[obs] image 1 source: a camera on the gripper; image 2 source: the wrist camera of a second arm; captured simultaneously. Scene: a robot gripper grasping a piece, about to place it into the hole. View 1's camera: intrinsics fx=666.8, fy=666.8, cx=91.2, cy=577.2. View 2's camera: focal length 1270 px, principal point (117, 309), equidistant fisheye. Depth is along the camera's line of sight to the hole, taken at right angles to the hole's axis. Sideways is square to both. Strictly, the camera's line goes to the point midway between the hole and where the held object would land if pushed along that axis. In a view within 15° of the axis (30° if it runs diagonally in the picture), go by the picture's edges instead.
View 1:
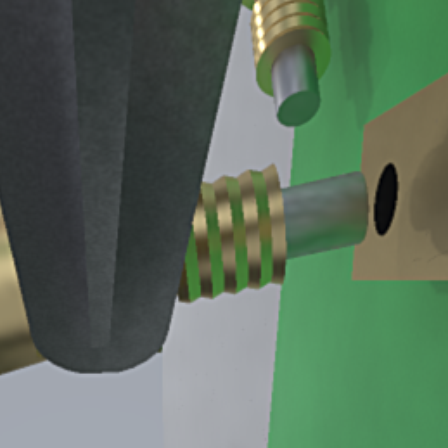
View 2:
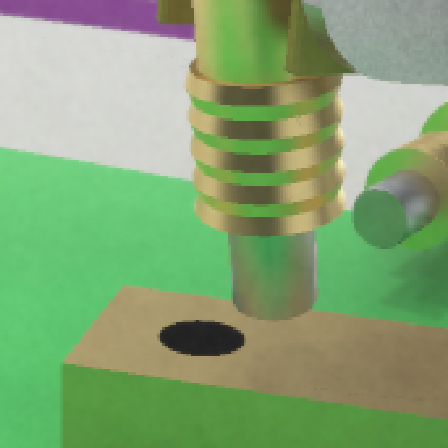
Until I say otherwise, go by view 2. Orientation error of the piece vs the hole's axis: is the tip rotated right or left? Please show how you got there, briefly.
Tip at (275, 300)
30 mm back along its center line: (263, 83)
If it were straight, that would be at (289, 76)
The difference has a component of 25.8 px left
At about 8.17 px/mm, that's 25.8 / 8.17 = 3.2 mm
Its rear end leans asin(3.2 / 30) = 6° that way, so its tip points right
Final answer: Right
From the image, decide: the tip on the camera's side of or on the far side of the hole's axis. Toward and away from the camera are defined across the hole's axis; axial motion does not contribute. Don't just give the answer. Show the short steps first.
View 2: tip at (275, 300), hole at (201, 337)
View 1: tip at (360, 207), hole at (385, 200)
Let g be the gap along the axis, d the offset away from view 2's camera, and s the offset to the right in view 2
s ≈ 9.5 mm
In view 2 it looks 5.4 mm out along the axis: 0.91 g + 0.42 d - 0.01 s = 5.4
In view 1 it looks 0.8 mm across the axis (down is positive): -0.97 d - 0.25 s = 0.8
Solving: g = 7.5 mm, d = -3.3 mm
Final answer: Camera's side
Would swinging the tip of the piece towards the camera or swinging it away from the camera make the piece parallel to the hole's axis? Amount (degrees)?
Towards, 6°
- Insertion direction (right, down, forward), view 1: [1.00, -0.05, -0.06]
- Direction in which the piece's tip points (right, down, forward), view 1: [0.97, -0.13, -0.18]
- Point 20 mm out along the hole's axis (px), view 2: (208, 198)
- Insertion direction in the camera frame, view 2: [-0.02, 0.92, 0.40]
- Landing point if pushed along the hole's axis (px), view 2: (271, 352)
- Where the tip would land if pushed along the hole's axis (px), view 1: (405, 204)
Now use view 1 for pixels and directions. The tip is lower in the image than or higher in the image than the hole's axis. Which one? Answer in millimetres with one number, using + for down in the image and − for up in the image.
0.8
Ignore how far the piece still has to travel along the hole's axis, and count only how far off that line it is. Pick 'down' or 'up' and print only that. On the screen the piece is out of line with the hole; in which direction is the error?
down
